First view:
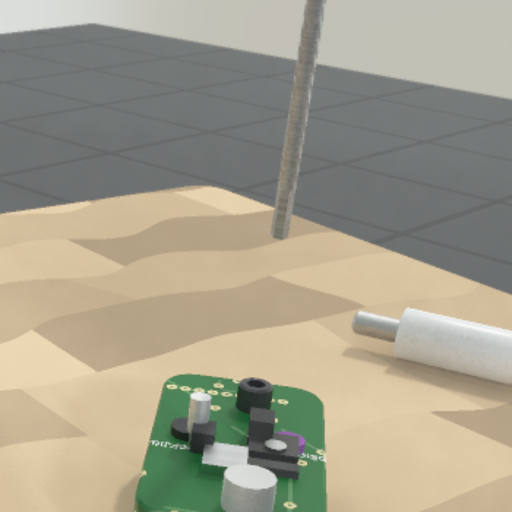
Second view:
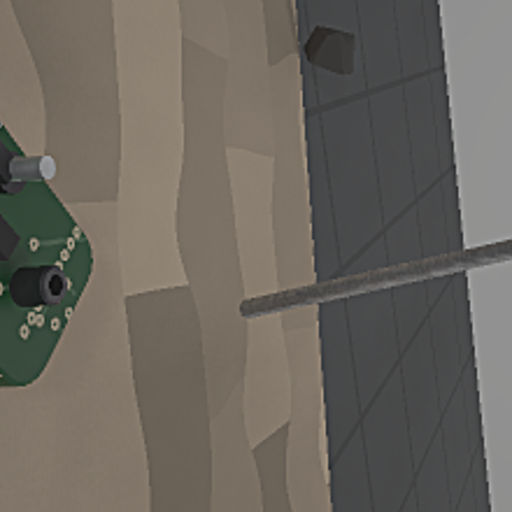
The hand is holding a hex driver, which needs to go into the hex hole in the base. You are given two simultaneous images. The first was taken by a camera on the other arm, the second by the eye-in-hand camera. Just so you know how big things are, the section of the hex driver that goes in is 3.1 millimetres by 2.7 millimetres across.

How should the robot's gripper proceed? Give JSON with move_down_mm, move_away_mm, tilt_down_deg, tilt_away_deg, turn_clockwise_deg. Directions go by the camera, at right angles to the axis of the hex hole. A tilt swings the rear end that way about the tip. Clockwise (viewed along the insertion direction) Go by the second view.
{"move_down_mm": -5.6, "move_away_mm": -5.7, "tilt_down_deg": 9, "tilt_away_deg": 12, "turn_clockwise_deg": -9}
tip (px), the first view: [279, 236]
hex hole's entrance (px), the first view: [256, 383]
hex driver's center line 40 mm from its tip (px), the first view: [312, 22]
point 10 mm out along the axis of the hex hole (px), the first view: [262, 331]
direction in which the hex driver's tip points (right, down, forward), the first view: [0.03, 0.81, 0.58]
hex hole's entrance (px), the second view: [56, 285]
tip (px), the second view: [244, 309]
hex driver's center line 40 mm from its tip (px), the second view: [479, 256]
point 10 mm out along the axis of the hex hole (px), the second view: [124, 281]
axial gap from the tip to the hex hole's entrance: 25.2 mm
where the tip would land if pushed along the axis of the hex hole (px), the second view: [80, 320]
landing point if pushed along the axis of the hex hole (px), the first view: [261, 367]
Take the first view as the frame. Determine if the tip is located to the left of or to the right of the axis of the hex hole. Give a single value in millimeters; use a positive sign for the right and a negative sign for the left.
+0.6
